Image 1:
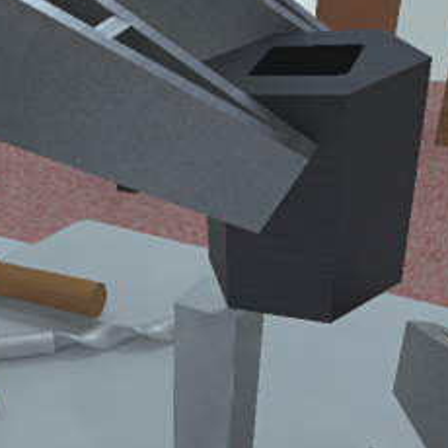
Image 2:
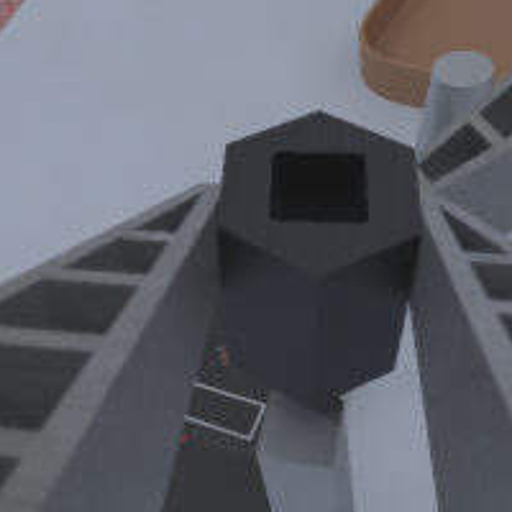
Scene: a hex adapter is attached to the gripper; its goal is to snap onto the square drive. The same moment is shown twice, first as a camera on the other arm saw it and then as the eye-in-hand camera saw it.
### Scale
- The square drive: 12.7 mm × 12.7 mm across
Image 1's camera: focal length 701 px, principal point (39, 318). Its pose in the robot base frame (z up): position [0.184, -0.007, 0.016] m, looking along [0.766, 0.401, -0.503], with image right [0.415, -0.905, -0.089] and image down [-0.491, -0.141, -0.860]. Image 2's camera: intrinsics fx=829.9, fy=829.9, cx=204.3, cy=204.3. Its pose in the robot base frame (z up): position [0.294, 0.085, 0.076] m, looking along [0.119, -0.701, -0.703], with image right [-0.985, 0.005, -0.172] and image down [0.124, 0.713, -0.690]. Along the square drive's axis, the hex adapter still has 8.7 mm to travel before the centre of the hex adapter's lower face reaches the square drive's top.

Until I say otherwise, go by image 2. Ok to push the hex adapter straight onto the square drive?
Not yet. Tilt the hex adapter's back end 6 degrees left and 3 degrees to the far side, pivoting on its lower end. Roll it 9 degrees clockwise, as seen from its back end. Move the hex adapter 4.2 mm left and 13.3 mm to the near side. Then push it straight on.
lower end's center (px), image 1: (298, 271)
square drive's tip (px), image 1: (220, 296)
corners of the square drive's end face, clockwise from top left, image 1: (172, 302), (206, 274), (267, 290), (236, 320)
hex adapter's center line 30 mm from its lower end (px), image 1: (305, 94)
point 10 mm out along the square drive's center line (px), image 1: (222, 247)
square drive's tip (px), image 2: (300, 427)
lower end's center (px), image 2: (310, 327)
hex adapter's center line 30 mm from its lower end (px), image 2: (317, 209)
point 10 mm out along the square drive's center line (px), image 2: (294, 395)
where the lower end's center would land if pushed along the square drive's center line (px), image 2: (314, 356)
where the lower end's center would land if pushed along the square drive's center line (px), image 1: (293, 316)

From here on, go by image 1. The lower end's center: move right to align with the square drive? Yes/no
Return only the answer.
no

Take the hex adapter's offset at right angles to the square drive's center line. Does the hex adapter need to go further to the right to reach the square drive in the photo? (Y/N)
N

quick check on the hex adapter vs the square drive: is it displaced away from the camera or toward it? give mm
toward the camera, 5.4 mm

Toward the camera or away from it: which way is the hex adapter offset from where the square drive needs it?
Toward
